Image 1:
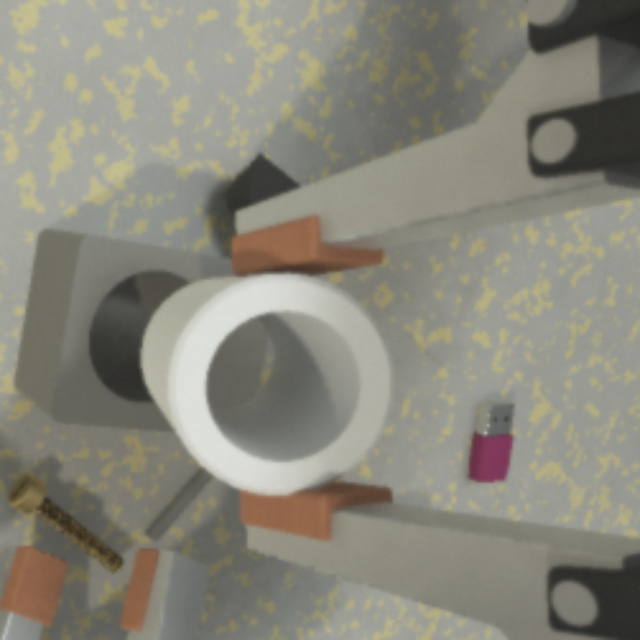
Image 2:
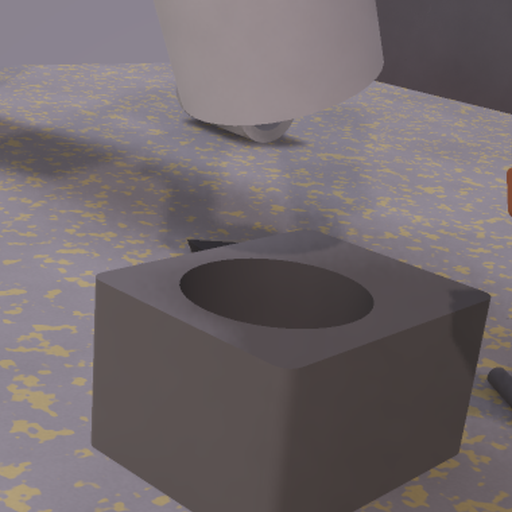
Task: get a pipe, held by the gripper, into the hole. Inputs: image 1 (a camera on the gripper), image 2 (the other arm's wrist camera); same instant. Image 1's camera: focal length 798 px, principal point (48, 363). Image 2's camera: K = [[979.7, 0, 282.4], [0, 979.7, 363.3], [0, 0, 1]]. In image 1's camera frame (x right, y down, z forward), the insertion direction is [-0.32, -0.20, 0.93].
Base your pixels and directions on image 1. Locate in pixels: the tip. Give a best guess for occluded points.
(220, 356)
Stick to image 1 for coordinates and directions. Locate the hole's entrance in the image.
(151, 337)
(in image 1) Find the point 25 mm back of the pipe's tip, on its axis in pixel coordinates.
(243, 368)
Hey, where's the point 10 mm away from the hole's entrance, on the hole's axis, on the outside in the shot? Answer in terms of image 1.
(169, 344)
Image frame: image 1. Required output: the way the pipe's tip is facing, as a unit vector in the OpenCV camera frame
[0.04, -0.09, 0.99]
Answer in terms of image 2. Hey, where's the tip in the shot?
(281, 78)
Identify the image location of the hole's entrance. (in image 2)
(277, 290)
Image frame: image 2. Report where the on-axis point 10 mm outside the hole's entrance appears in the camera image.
(283, 238)
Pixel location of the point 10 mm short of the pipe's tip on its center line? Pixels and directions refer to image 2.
(269, 18)
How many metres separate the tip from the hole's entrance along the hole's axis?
0.037 m
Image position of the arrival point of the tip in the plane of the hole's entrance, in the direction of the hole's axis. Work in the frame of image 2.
(259, 289)
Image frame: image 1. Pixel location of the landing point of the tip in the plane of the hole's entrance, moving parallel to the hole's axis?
(145, 328)
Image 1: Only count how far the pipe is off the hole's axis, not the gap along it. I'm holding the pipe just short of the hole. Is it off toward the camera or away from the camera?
It's off toward the camera.
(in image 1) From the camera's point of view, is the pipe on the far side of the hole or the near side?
The near side
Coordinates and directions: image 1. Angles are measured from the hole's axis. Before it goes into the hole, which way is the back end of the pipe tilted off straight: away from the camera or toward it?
The back end is tilted 22° toward the camera.
